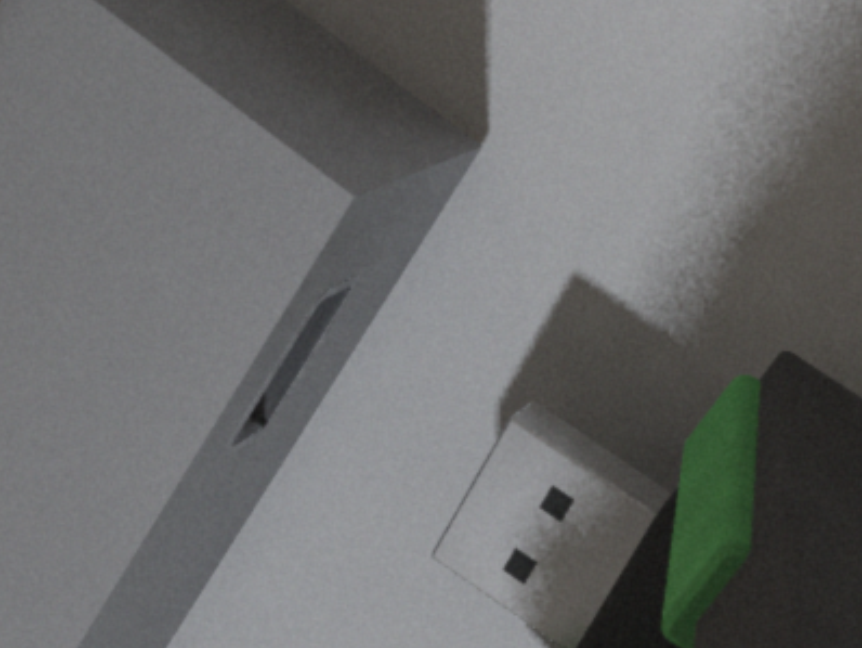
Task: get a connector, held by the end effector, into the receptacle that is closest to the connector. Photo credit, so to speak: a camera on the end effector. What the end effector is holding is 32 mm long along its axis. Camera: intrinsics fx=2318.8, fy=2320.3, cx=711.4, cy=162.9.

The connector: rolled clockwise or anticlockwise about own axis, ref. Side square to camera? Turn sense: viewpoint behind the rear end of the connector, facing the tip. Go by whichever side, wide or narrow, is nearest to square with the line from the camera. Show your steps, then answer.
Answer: Across its tip, its midline runs from (441, 547) to (521, 406)
Square to the camera, that would run from (430, 552) to (531, 404)
So it's rolled about 26° anticlockwise
Answer: anticlockwise
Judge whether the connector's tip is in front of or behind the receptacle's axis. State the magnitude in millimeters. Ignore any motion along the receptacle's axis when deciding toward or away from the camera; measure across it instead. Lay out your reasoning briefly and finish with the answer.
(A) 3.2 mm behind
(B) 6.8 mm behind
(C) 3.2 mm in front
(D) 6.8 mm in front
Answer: Tip at (481, 477), receptacle at (291, 365)
Gap along the axis ≈ 14.4 mm
Pushed straight in, it lands at (316, 351)
Its miss has a component of 10.9 px away from the viewer
Scale that way ≈ 3.37 px/mm
Offset = 10.9 / 3.37 = 3.2 mm
Answer: A
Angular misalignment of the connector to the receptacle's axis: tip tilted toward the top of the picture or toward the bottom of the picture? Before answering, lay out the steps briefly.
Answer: Tip at (481, 477)
10 mm back along its center line: (602, 560)
If it were straight, that would be at (597, 567)
The difference has a component of 8.5 px toward the top of the picture
At about 15.08 px/mm, that's 8.5 / 15.08 = 0.6 mm
Its rear end leans asin(0.6 / 10) = 3° that way, so its tip points toward the bottom of the picture
Answer: down
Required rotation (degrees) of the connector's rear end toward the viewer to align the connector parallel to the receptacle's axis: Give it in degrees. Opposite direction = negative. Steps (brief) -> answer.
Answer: Tip at (481, 477)
10 mm back along its center line: (602, 560)
If it were straight, that would be at (597, 567)
The difference has a component of 0.3 px toward the viewer
At about 1.17 px/mm, that's 0.3 / 1.17 = 0.3 mm
Its rear end leans asin(0.3 / 10) = 2° that way, so its tip points away from the viewer
Answer: -2
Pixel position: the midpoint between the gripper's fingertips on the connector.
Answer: (744, 642)
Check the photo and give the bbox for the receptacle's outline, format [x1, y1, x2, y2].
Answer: [228, 283, 354, 447]
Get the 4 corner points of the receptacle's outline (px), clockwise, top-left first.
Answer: (320, 300), (354, 283), (264, 427), (228, 447)
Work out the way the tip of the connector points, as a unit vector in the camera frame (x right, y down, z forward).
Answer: [-0.83, -0.53, 0.16]
